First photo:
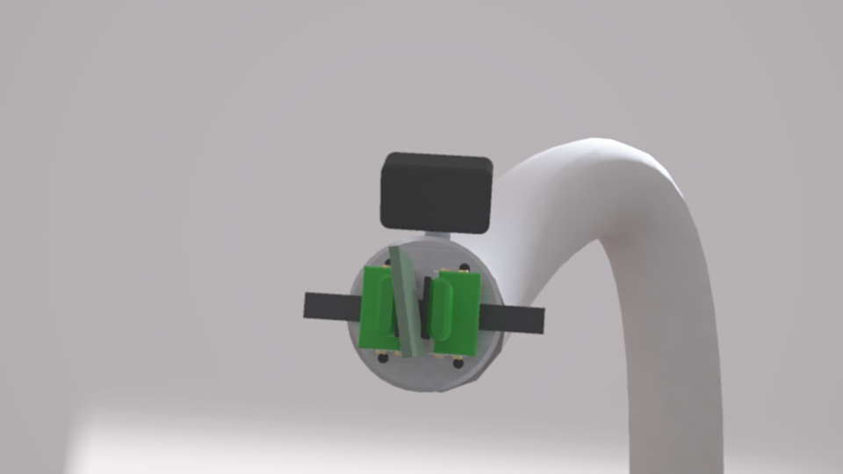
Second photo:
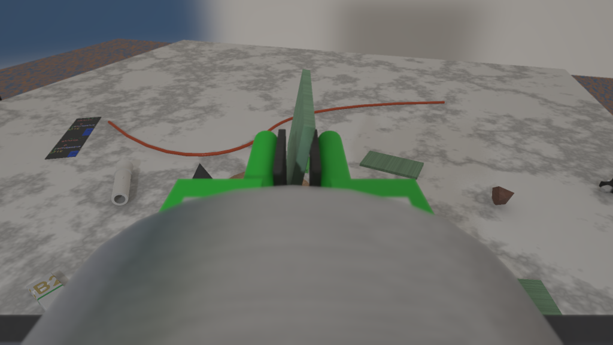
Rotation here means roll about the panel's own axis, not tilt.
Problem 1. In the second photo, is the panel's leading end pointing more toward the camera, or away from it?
away

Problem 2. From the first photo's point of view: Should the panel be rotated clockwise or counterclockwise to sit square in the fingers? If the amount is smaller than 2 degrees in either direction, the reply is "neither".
clockwise

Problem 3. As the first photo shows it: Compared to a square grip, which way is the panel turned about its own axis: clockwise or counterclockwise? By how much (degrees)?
counterclockwise, 11 degrees

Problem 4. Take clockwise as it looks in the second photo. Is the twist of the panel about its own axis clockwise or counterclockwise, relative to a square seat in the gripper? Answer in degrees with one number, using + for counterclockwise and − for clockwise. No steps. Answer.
-11

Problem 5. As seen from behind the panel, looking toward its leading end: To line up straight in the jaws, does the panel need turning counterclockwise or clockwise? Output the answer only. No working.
counterclockwise
